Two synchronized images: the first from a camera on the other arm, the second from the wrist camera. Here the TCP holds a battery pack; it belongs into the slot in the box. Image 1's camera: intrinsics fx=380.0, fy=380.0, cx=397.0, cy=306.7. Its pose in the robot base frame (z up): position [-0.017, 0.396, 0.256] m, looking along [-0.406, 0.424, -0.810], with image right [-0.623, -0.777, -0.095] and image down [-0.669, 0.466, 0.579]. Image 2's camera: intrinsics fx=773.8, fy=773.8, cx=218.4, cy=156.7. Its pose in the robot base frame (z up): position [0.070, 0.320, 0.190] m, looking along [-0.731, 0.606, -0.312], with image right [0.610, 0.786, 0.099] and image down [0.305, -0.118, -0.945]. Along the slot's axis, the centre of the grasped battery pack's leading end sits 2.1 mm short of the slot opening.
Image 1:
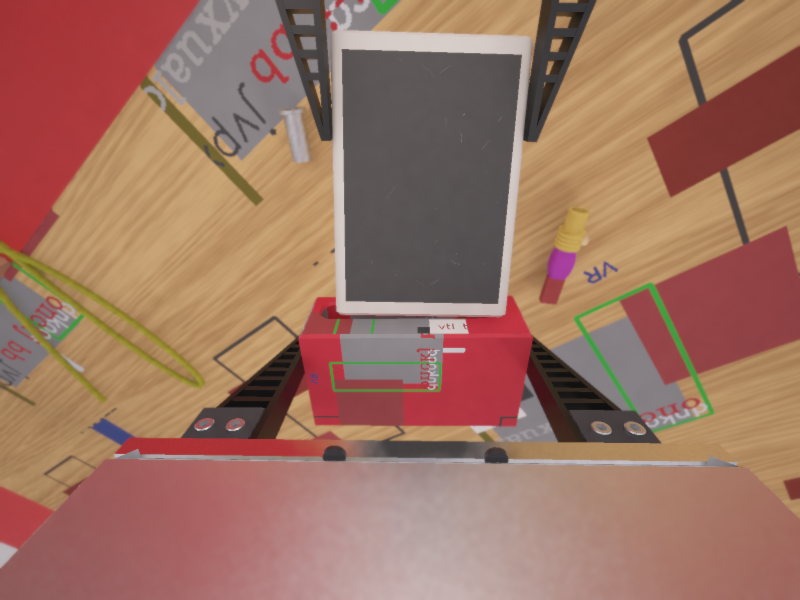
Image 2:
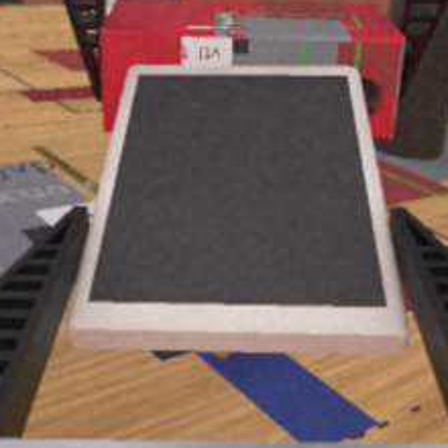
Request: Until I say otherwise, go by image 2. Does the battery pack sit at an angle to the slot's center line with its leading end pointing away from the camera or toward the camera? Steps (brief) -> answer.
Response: If it were straight, the battery pack would be seen about 17° from end-on
It's seen about 32° from end-on
Its rear end leans 32 - 17 = 15° away from the camera, so its leading end points toward the camera
=> toward
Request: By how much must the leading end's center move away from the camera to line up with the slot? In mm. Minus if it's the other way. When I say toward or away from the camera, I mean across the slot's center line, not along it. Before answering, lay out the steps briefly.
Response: Image 2: leading end at [242, 76], slot at [260, 98]
Image 1: leading end at [420, 313], slot at [406, 309]
Let g be the gap along the axis, d the offset away from image 2's camera, and s the offset to the right in image 2
s ≈ -3.8 mm
In image 2 it looks -6.4 mm out along the axis: 0.33 g + 0.94 d + 0.03 s = -6.4
In image 1 it looks -1.6 mm out along the axis: 0.86 g + 0.5 d - 0.09 s = -1.6
Solving: g = 2.0 mm, d = -7.4 mm
=> 7.4
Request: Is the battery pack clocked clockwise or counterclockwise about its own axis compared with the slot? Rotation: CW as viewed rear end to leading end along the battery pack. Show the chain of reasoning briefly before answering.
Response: Across its leading end, its midline runs from [132, 75] to [353, 76]
Matched to the slot, that would run from [132, 71] to [353, 80]
So it's rolled about 2° counterclockwise
=> counterclockwise
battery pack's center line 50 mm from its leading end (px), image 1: [426, 162]
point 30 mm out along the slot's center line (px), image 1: [405, 231]
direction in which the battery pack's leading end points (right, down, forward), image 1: [-0.02, 0.96, 0.27]
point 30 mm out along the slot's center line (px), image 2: [268, 141]
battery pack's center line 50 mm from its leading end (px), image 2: [239, 206]
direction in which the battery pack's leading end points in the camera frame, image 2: [0.04, -0.62, 0.78]
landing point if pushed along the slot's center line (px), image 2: [242, 73]
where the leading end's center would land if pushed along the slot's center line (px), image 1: [420, 318]
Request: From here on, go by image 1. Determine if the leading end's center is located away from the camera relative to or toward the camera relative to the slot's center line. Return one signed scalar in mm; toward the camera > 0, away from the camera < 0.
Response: 6.5
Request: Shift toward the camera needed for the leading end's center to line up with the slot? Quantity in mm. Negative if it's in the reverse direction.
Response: -6.5
